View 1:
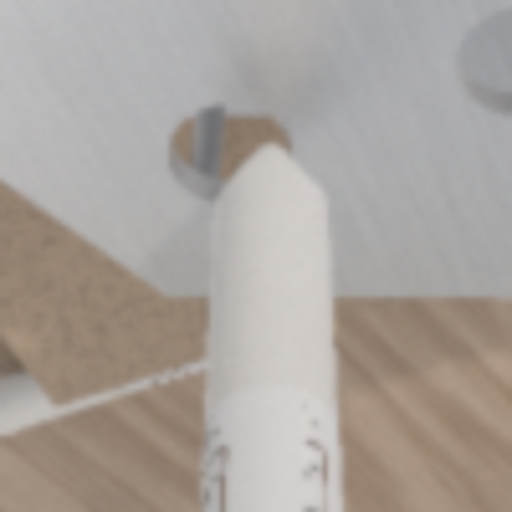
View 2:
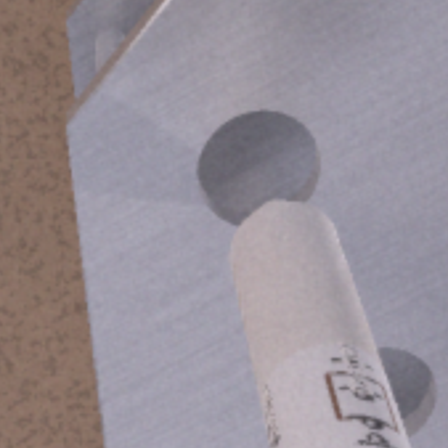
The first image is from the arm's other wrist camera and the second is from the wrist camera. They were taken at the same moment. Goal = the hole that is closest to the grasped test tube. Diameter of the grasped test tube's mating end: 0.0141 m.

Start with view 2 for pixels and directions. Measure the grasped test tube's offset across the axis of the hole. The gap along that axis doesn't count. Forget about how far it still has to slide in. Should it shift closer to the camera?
Yes

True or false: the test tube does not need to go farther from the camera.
True

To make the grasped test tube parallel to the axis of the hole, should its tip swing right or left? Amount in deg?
right, 1°

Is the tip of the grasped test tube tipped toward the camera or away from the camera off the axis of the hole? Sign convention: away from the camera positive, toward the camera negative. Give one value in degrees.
-1

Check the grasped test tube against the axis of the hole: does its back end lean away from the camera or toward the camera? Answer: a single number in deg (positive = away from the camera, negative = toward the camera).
1

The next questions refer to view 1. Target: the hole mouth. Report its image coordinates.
(230, 155)

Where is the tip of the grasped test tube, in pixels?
(271, 155)

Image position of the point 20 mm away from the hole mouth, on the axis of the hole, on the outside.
(223, 249)

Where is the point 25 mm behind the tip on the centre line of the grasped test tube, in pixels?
(270, 272)

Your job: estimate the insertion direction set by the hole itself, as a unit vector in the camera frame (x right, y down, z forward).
[-0.04, -0.79, 0.61]

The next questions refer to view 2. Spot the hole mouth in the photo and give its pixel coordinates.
(258, 170)

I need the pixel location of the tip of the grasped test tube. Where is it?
(272, 212)

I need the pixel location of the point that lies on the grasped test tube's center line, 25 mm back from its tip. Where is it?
(295, 293)

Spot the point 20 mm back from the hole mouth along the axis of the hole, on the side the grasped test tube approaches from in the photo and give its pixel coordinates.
(271, 228)

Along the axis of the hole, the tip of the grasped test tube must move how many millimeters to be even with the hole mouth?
2 mm

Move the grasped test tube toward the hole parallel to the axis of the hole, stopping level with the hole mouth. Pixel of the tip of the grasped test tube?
(271, 207)

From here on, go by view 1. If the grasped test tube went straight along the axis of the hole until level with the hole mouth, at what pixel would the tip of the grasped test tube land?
(271, 146)
